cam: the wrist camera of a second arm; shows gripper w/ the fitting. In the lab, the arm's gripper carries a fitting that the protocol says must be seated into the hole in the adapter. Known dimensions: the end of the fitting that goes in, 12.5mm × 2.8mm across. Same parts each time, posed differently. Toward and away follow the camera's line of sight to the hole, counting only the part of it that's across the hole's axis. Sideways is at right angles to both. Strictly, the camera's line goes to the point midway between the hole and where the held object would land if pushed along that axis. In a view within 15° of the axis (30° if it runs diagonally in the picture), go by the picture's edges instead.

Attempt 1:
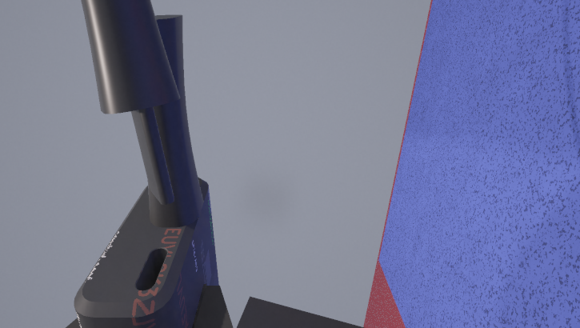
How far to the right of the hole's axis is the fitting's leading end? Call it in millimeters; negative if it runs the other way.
+4.7
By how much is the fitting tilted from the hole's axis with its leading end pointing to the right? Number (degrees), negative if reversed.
+4
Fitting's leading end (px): [162, 195]
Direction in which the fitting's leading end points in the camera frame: [0.16, 0.96, 0.24]

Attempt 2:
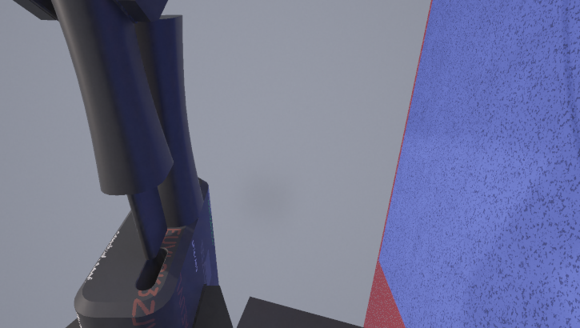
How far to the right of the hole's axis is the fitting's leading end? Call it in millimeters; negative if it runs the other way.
+2.0
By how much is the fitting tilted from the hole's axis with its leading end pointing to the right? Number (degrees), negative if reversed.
+4
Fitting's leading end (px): [156, 242]
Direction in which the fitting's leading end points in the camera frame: [0.11, 0.91, 0.39]

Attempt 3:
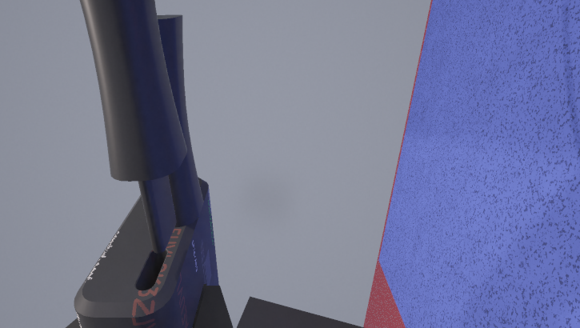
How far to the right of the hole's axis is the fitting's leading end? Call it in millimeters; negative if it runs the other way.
+4.1
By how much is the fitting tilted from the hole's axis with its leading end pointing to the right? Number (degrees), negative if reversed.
+1
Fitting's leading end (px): [165, 236]
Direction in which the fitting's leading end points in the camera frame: [0.07, 0.92, 0.38]

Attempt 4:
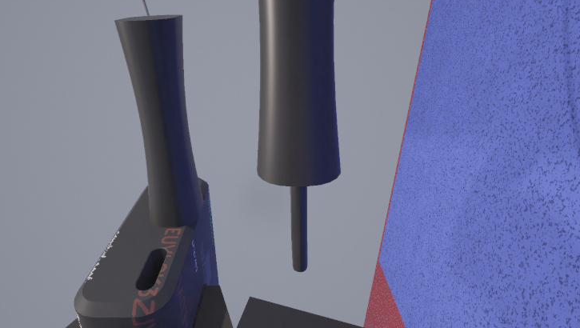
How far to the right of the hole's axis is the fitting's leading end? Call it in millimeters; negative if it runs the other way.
+31.7
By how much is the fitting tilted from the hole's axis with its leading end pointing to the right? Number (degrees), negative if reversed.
+1
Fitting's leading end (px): [298, 250]
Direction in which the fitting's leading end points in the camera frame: [0.06, 0.93, 0.37]

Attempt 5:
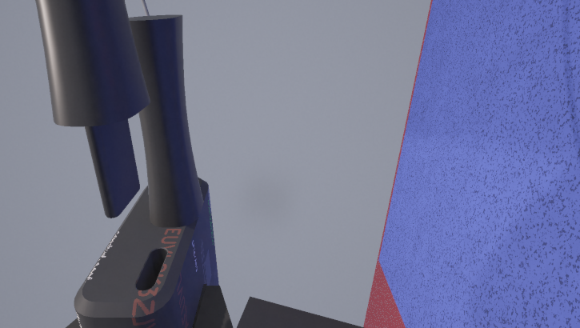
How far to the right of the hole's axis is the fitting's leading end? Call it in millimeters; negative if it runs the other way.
-3.1
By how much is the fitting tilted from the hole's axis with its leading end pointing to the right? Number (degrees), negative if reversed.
0
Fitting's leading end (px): [124, 201]
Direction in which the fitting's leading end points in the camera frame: [0.05, 0.93, 0.37]

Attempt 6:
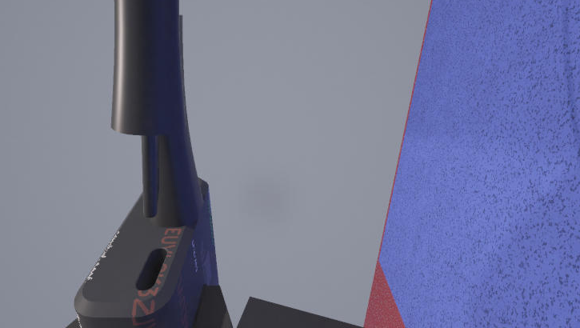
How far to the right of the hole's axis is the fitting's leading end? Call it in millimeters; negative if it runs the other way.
+2.4
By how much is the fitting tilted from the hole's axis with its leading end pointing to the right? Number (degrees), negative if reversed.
-7
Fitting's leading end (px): [151, 202]
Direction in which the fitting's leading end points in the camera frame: [-0.08, 0.93, 0.35]

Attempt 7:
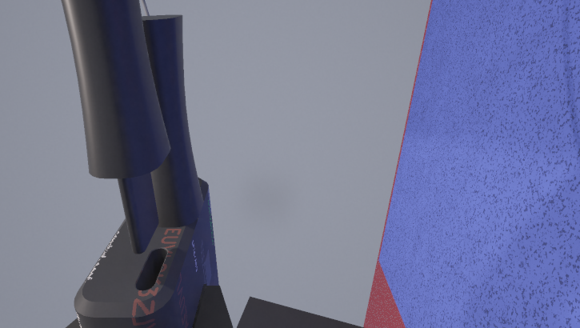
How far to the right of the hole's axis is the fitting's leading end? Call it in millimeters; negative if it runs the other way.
0.0
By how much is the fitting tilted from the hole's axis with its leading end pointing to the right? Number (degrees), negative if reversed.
0
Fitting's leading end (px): [146, 236]
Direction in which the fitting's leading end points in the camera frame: [0.05, 0.93, 0.37]
